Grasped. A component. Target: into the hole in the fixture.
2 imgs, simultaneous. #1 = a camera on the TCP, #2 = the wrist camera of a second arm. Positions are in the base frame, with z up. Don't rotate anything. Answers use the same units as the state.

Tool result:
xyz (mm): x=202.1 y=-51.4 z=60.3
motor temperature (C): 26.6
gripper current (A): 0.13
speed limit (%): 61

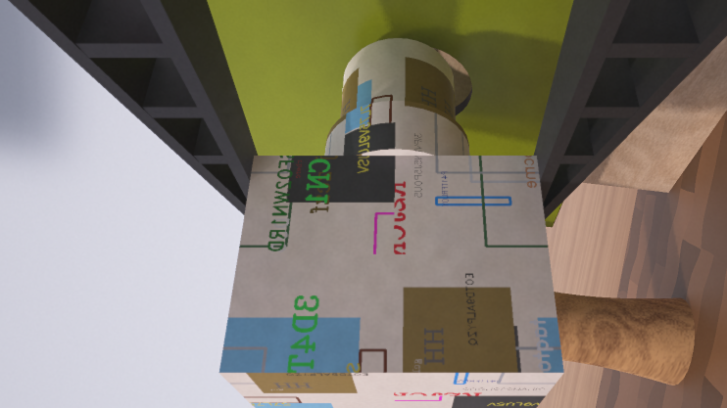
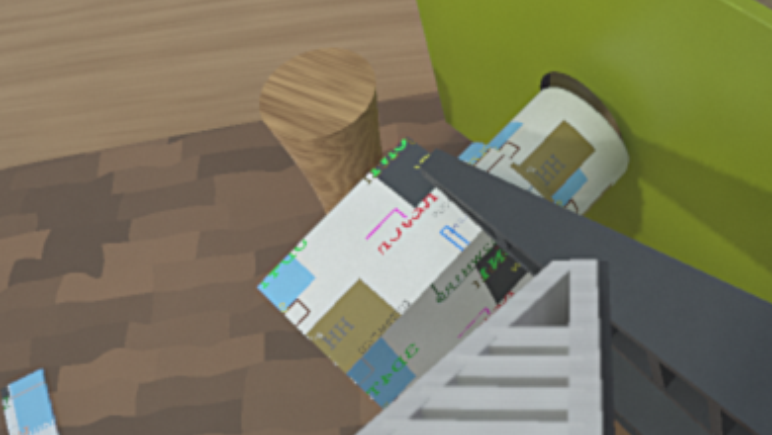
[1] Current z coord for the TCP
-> 60.3
